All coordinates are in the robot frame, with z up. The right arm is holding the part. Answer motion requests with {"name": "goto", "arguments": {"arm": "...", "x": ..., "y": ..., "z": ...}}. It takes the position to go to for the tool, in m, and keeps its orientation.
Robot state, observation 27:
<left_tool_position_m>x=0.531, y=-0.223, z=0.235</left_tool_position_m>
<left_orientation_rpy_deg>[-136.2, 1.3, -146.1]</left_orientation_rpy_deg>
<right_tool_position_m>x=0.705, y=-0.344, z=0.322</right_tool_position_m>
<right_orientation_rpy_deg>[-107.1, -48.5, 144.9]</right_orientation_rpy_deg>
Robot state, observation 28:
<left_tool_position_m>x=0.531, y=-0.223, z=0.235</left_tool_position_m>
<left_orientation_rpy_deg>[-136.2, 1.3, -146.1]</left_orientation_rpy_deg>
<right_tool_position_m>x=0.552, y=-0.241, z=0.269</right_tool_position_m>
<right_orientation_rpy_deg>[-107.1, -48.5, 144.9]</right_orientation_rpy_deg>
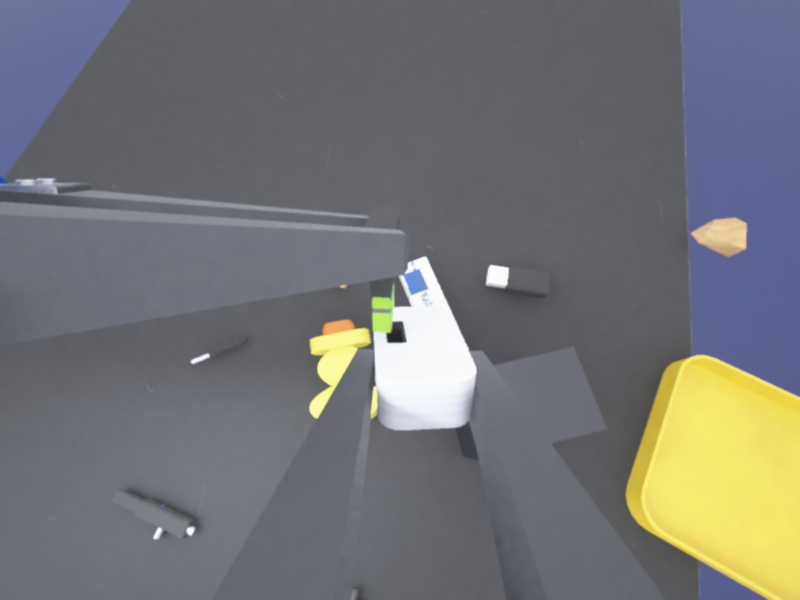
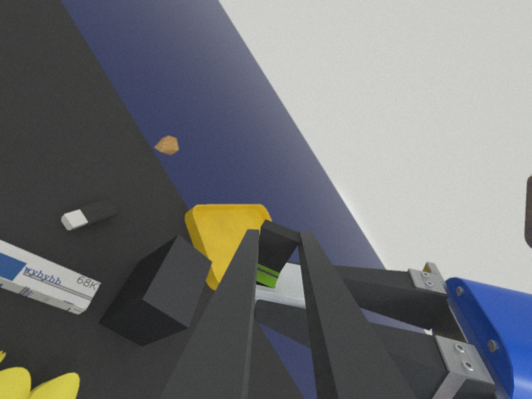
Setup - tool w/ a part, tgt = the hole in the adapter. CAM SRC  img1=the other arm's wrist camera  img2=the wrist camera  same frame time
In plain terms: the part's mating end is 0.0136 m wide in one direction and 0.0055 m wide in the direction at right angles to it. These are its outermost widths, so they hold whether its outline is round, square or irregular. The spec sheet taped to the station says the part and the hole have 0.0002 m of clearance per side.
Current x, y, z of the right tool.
x=0.552, y=-0.241, z=0.269

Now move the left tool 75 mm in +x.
{"name": "goto", "arguments": {"arm": "left", "x": 0.606, "y": -0.223, "z": 0.235}}

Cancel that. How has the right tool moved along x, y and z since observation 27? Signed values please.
x=-0.153, y=0.103, z=-0.053
